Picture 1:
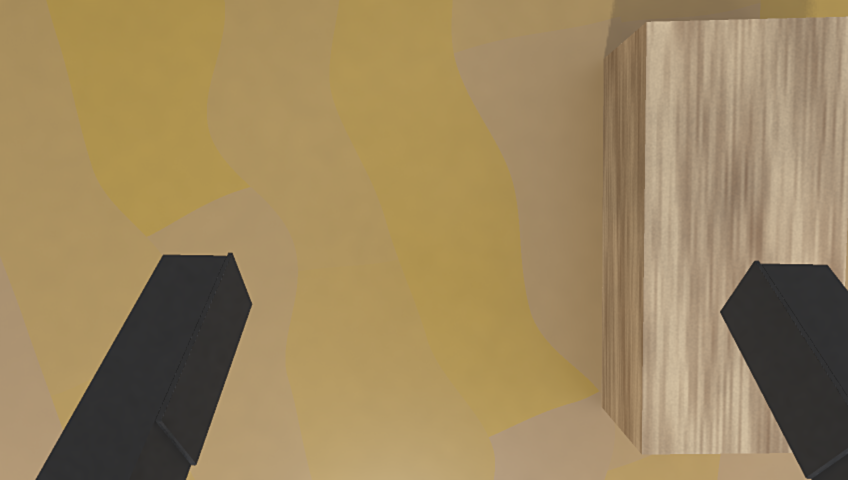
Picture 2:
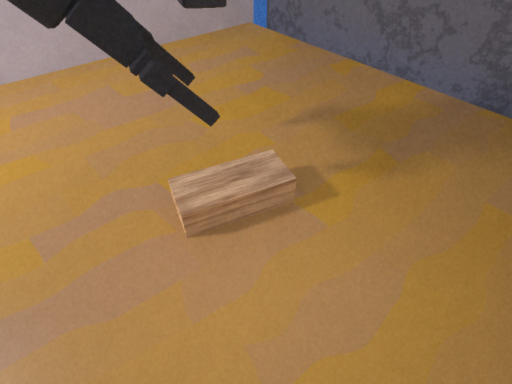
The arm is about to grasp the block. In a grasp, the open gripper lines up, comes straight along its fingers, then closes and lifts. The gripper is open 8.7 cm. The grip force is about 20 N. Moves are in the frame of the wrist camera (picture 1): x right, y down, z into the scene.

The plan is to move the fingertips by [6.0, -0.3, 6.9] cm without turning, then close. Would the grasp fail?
Yes.

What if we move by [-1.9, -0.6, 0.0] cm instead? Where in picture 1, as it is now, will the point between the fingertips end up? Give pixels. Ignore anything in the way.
[382, 248]

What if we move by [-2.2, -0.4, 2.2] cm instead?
[376, 256]
